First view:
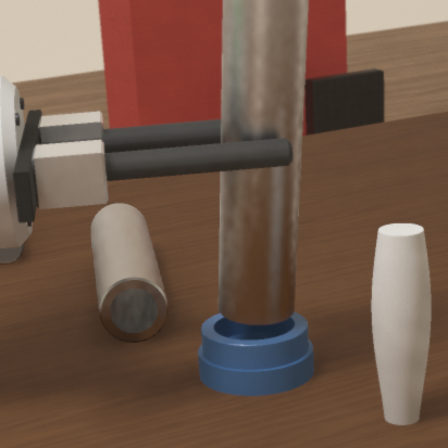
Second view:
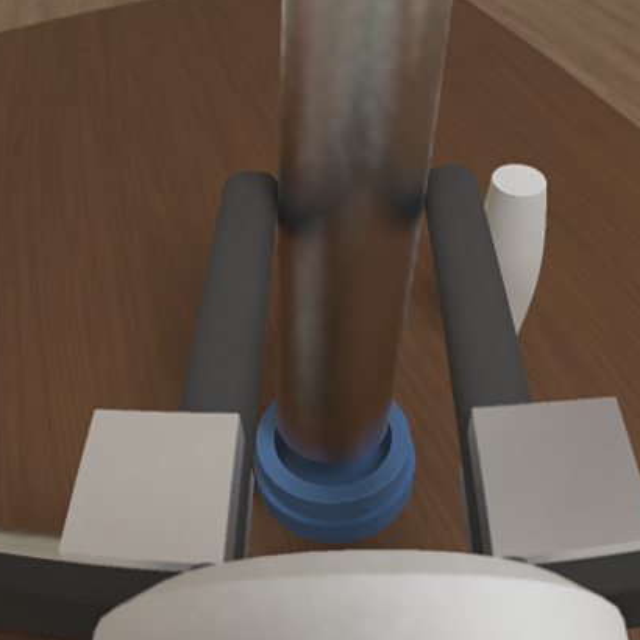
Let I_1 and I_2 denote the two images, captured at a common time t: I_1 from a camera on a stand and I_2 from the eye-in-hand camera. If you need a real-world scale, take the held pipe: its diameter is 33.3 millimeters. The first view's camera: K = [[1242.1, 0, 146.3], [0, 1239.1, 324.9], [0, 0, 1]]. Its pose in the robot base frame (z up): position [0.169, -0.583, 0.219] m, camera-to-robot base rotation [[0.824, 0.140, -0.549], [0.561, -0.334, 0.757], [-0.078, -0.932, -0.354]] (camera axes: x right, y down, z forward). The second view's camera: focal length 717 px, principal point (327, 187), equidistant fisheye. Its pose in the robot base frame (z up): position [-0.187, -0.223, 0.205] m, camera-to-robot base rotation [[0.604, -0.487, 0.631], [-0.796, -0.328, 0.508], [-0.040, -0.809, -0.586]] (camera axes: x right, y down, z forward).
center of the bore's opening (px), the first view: (254, 325)
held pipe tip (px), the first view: (256, 308)
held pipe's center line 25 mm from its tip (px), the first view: (257, 255)
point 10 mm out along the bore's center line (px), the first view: (253, 303)
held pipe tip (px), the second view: (331, 418)
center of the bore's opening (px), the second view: (332, 436)
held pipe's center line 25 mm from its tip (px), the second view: (337, 360)
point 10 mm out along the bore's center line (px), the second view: (331, 417)
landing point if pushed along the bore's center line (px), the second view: (332, 432)
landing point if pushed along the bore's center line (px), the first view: (257, 324)
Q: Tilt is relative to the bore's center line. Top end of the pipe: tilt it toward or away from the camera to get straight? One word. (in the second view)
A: toward
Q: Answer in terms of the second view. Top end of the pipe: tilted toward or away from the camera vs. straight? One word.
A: away
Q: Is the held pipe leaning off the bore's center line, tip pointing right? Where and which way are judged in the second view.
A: no
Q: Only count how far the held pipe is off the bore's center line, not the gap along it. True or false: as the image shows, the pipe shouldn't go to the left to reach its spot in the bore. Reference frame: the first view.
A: False
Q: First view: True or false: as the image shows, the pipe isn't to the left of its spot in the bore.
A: True
